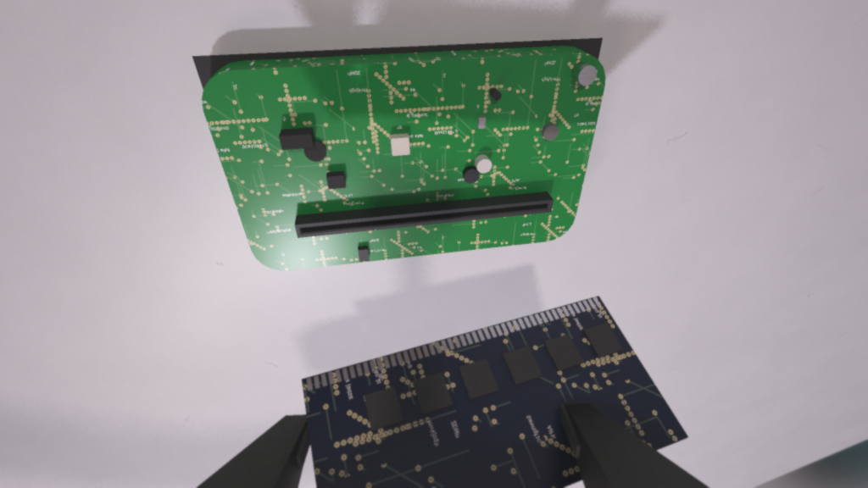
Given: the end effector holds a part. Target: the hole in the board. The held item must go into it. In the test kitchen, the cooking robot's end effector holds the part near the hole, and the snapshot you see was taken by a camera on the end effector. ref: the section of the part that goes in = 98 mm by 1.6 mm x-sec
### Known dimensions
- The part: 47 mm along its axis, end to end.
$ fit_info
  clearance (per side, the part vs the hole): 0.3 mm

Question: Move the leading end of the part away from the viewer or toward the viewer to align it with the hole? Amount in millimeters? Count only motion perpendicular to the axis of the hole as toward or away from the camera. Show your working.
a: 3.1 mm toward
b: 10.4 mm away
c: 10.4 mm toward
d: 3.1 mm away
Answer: Leading end at (463, 334), hole at (429, 218)
Gap along the axis ≈ 52.0 mm
Pushed straight in, it lands at (435, 238)
Its miss has a component of 21.1 px away from the viewer
Scale that way ≈ 2.03 px/mm
Offset = 21.1 / 2.03 = 10.4 mm
Answer: c
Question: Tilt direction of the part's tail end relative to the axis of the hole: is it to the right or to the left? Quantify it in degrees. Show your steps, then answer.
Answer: Leading end at (463, 334)
30 mm back along its center line: (501, 432)
If it were straight, that would be at (489, 423)
The difference has a component of 10.0 px to the right
At about 3.81 px/mm, that's 10.0 / 3.81 = 2.6 mm
Its tail end leans asin(2.6 / 30) = 5° that way, so its leading end points to the left
Answer: 5 deg right
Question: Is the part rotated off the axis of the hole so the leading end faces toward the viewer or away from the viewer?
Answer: toward
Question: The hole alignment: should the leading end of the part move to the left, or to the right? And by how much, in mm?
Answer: 0.1 mm left
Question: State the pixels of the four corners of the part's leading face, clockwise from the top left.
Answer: (310, 376), (592, 297), (590, 299), (311, 378)
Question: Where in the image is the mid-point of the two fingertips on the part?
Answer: (437, 413)
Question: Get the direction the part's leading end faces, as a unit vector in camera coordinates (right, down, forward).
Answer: [-0.31, -0.77, 0.56]
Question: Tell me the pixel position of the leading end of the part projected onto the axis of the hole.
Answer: (456, 312)
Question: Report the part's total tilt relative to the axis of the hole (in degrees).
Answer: 19
